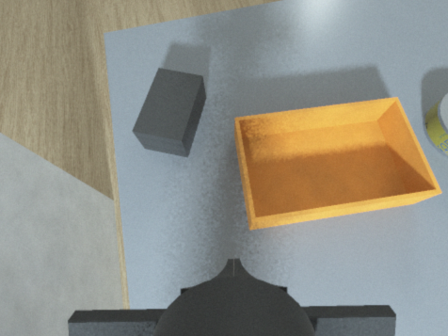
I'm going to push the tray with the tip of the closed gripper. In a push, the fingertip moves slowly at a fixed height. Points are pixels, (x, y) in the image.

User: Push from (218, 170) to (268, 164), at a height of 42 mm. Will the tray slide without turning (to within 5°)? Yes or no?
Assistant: Yes
